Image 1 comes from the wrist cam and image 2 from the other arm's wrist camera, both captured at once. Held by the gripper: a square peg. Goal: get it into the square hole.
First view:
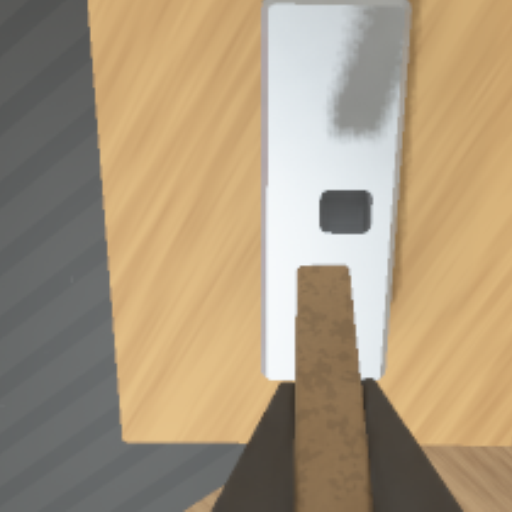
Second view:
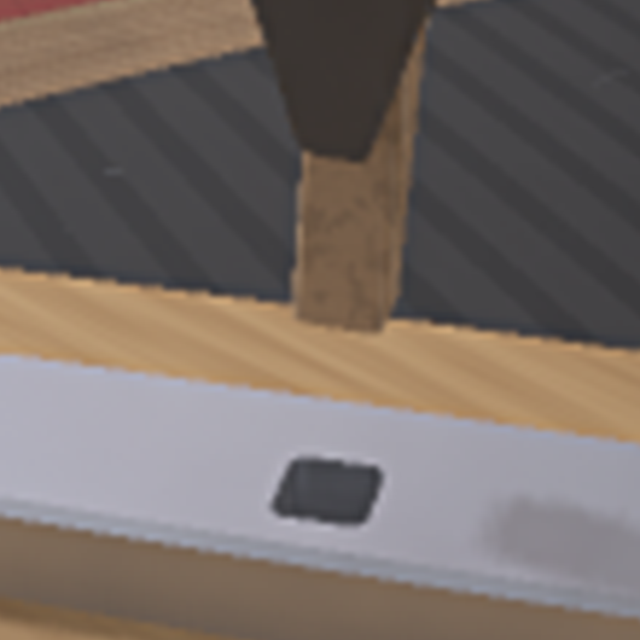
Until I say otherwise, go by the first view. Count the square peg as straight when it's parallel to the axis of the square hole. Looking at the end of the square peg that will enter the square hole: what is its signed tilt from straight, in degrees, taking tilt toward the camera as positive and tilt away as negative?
-5.2°
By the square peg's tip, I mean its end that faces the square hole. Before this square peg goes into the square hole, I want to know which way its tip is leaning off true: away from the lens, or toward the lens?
Away from the lens
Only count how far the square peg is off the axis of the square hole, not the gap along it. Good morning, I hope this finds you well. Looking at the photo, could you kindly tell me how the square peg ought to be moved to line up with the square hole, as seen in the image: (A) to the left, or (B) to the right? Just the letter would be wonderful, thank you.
B
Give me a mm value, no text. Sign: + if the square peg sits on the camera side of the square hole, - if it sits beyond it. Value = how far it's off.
1.3
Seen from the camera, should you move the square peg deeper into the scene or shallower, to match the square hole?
Deeper
